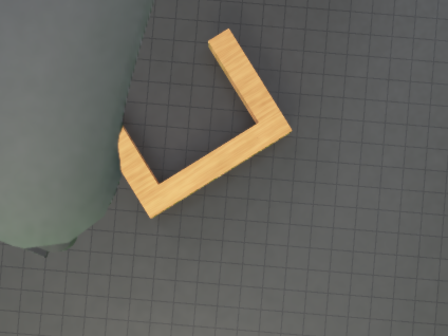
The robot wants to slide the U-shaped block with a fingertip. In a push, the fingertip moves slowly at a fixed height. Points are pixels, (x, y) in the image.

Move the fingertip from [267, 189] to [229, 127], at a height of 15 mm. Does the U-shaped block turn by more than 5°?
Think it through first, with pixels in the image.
In the image, it goes mostly up.
The center of mass is at [198, 137].
The push's line passes right of the center of mass.
Pushing up, right of the center of mass, turns it counterclockwise.
Answer: Yes.
